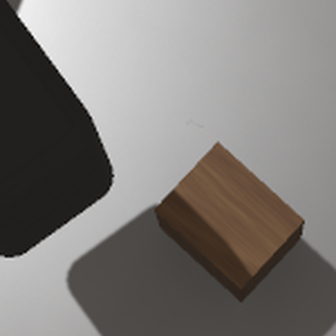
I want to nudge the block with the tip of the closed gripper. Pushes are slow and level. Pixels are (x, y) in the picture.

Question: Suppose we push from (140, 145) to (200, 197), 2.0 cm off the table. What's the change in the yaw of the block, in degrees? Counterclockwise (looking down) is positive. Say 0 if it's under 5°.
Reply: 0
